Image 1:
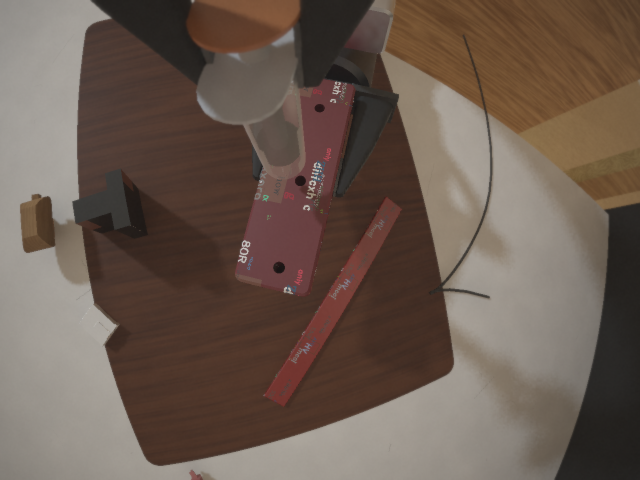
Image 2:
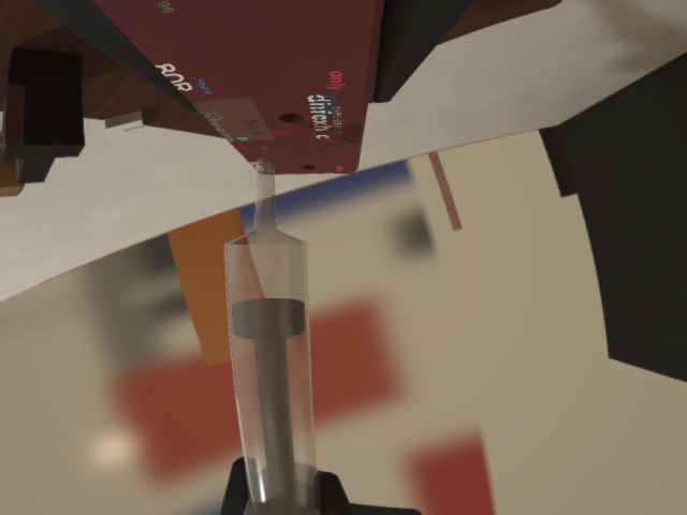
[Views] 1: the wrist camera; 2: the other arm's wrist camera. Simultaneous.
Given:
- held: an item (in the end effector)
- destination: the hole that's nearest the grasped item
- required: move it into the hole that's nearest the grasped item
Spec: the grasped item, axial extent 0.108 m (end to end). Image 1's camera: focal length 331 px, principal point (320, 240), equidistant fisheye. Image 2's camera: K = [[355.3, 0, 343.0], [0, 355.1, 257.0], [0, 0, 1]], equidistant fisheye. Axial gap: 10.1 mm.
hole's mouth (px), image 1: (300, 180)
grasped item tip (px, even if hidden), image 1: (287, 172)
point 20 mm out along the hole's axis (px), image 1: (298, 165)
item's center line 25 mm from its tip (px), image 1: (282, 153)
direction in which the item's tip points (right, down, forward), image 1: [-0.01, 0.11, 0.99]
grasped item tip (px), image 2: (265, 160)
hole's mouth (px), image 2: (291, 118)
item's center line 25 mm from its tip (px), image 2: (266, 268)
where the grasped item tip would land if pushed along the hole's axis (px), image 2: (267, 120)
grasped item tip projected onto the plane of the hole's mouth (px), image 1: (289, 179)
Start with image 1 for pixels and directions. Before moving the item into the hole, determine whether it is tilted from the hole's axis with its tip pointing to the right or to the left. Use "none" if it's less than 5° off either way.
none
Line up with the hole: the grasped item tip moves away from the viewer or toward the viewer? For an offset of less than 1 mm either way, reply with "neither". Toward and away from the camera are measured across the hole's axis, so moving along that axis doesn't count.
toward
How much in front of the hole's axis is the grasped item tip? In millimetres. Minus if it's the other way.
-1.7
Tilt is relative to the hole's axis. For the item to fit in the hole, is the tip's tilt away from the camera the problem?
Yes
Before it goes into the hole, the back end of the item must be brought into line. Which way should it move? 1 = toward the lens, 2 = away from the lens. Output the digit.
2
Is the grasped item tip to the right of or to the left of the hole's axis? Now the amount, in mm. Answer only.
5.6 mm left
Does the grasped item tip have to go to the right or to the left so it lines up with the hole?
right
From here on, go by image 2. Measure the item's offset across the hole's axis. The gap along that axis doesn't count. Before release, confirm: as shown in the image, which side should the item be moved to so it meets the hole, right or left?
Right
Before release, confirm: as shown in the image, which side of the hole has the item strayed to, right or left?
Left
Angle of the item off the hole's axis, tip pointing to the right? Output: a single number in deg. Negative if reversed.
-2
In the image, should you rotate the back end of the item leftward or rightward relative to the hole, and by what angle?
Leftward, 2°
